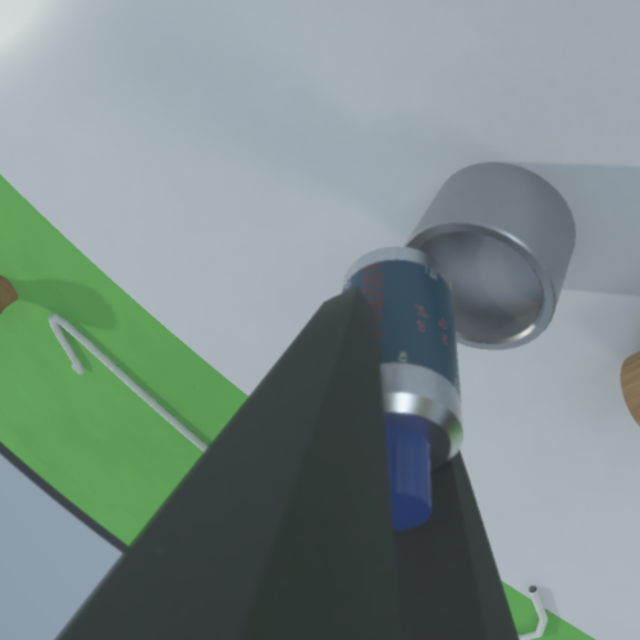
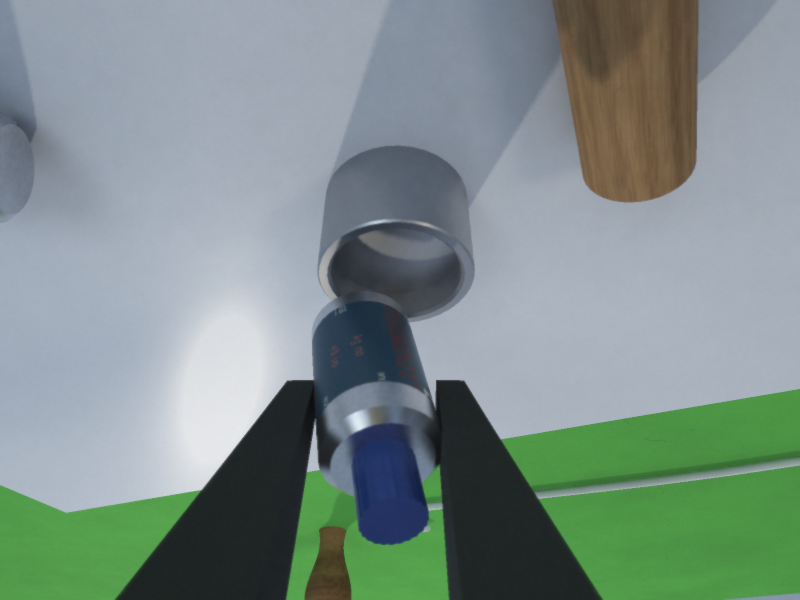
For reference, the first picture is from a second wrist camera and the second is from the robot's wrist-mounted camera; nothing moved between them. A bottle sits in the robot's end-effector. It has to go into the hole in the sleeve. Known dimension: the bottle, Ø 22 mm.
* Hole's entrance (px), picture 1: (473, 290)
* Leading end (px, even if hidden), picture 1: (396, 284)
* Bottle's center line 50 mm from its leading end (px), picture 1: (394, 496)
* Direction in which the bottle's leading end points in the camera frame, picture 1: [-0.01, -0.61, 0.80]
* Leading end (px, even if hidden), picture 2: (360, 328)
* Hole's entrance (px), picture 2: (396, 277)
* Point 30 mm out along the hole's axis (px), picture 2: (395, 401)
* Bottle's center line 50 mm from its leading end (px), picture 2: (391, 506)
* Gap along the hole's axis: 4.3 mm
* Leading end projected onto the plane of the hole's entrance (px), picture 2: (361, 313)
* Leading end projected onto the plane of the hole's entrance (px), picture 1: (404, 271)
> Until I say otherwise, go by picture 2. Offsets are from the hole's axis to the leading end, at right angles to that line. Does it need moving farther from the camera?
No.
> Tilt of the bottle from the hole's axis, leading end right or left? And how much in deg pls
Left, 7.9 deg
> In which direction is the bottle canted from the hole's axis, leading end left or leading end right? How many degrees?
Left, 7.9 deg
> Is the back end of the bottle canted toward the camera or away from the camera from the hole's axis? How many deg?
Toward, 20.1 deg
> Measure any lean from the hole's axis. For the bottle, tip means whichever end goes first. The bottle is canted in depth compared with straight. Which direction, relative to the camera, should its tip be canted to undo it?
Toward the camera
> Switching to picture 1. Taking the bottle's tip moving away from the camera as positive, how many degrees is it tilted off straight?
9.7°
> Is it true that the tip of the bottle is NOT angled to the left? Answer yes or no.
no
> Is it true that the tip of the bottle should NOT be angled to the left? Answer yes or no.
yes
